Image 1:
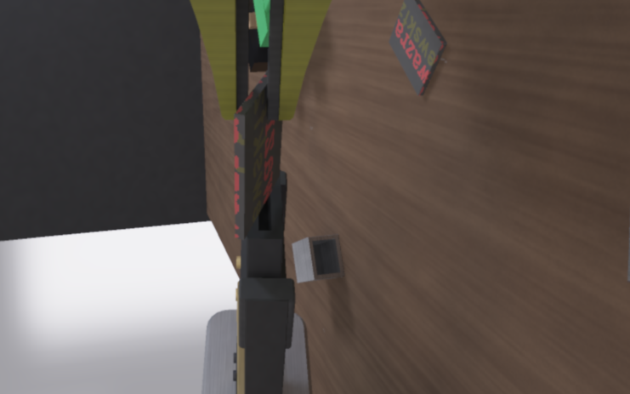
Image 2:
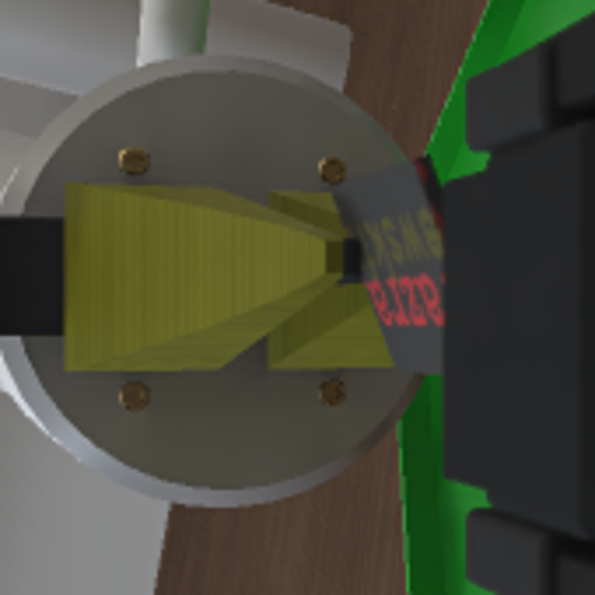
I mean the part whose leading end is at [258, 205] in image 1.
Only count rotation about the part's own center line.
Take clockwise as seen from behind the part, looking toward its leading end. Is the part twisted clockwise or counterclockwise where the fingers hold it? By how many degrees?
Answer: 21° clockwise
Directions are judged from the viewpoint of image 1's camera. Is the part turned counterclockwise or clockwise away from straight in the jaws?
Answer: clockwise
